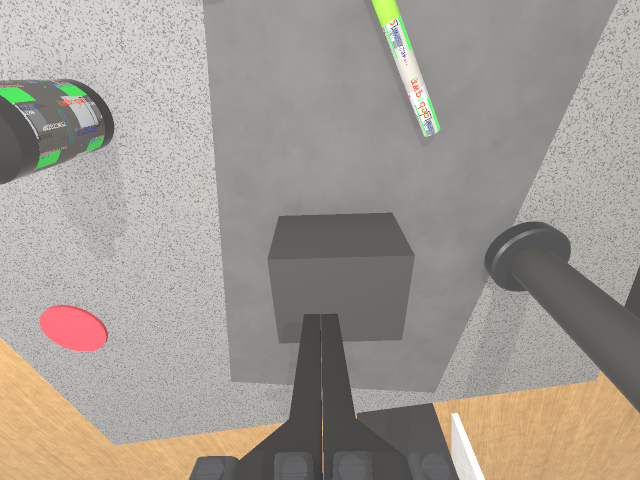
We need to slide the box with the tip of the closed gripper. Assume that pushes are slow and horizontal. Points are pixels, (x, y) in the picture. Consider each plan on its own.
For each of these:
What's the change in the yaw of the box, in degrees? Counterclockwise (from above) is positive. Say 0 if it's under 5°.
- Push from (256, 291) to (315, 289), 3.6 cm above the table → 14
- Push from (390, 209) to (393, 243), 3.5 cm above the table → -18
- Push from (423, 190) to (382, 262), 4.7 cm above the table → -18
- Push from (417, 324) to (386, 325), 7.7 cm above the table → -7
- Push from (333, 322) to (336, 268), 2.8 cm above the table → 0
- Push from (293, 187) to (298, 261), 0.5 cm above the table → 30
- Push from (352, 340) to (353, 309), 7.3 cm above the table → 7
